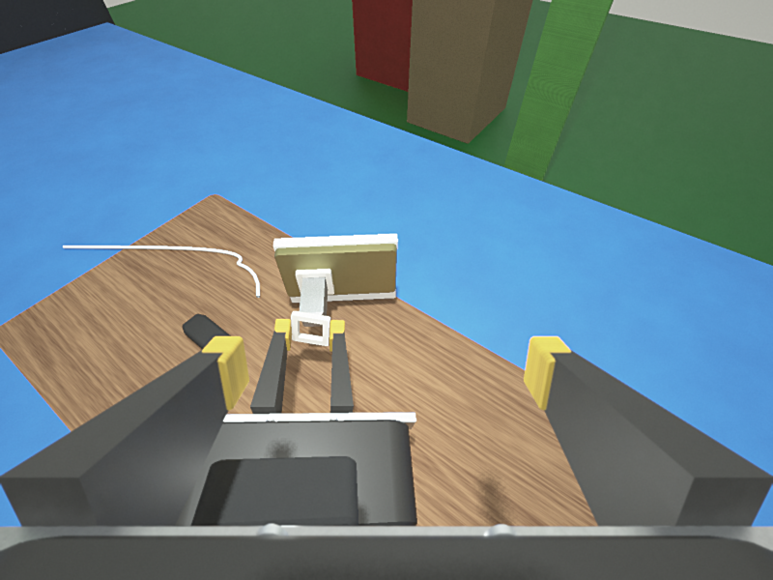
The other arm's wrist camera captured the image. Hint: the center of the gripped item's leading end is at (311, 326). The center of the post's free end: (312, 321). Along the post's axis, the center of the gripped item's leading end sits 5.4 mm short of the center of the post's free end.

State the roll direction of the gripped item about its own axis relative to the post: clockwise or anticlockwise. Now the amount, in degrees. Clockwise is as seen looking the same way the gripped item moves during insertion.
Clockwise, 7°
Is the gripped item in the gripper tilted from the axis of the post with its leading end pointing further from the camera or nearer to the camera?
Further
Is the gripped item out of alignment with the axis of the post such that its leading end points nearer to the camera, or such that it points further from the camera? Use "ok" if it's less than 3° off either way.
Further
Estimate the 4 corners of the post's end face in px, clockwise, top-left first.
(302, 317), (320, 316), (322, 326), (305, 326)
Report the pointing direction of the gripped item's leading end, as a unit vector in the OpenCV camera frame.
[0.10, -0.65, 0.76]
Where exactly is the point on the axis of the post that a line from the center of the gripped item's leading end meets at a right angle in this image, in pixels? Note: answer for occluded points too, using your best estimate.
(312, 328)
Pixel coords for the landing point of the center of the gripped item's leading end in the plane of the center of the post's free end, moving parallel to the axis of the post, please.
(312, 320)
